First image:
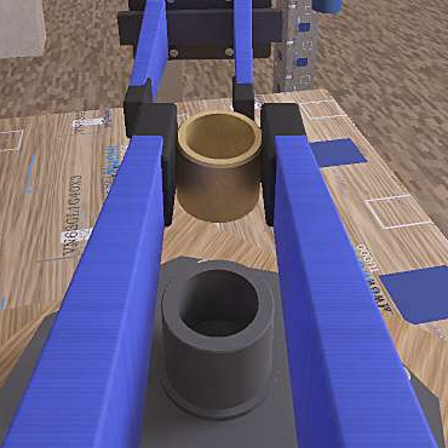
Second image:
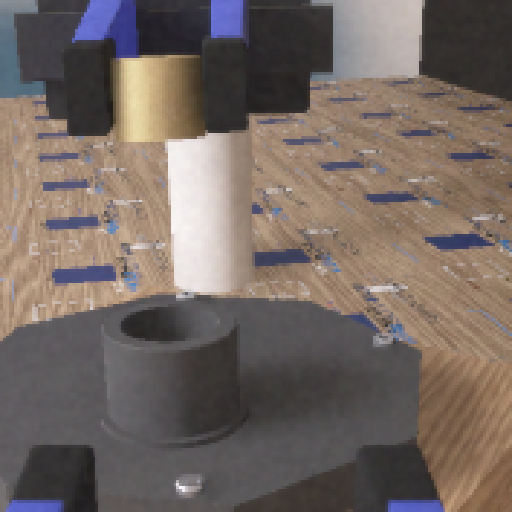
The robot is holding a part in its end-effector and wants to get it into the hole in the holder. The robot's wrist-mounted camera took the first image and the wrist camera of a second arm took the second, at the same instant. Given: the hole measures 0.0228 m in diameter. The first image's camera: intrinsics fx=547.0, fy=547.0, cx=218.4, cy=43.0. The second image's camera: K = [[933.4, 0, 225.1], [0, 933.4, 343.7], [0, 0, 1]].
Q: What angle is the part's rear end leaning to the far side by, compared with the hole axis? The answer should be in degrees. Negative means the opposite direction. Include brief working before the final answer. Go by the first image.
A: If it were straight, the part would be seen about 52° from end-on
It's seen about 45° from end-on
Its rear end leans 52 - 45 = 7° to the near side, so its bottom points to the far side
Answer: -7
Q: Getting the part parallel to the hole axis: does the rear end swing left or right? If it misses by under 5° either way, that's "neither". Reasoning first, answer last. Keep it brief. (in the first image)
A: Bottom at [217, 190]
10 mm back along its center line: [218, 158]
If it were straight, that would be at [217, 155]
The difference has a component of 1.1 px right
At about 4.32 px/mm, that's 1.1 / 4.32 = 0.3 mm
Its rear end leans asin(0.3 / 10) = 2° that way, so its bottom points left
Answer: neither
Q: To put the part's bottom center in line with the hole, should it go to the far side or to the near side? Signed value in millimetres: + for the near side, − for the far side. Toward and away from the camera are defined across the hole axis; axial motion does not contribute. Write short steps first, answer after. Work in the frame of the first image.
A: The first image: bottom at [217, 190], hole at [217, 301]
The second image: bottom at [161, 138], hole at [170, 323]
Let g be the gap along the axis, d the offset away from the first image's camera, and s the offset to the right in the first image
s ≈ 0.1 mm
In the first image it looks 24.0 mm out along the axis: 0.67 g + 0.74 d = 24.0
In the second image it looks 40.3 mm out along the axis: 0.93 g - 0.37 d + 0.02 s = 40.3
Solving: g = 41.3 mm, d = -5.0 mm
Answer: -5.0
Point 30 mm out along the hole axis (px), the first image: [217, 214]
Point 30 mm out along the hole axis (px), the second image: [163, 195]
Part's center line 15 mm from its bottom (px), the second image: [156, 66]
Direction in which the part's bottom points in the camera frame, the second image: [0.05, 0.96, 0.27]
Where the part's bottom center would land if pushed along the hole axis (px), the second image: [170, 315]
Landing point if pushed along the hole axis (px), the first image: [217, 316]
